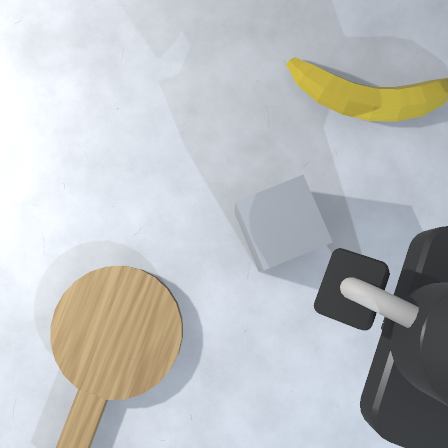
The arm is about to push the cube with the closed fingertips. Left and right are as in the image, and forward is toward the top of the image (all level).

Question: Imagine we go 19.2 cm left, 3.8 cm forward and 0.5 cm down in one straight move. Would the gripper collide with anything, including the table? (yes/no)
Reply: no
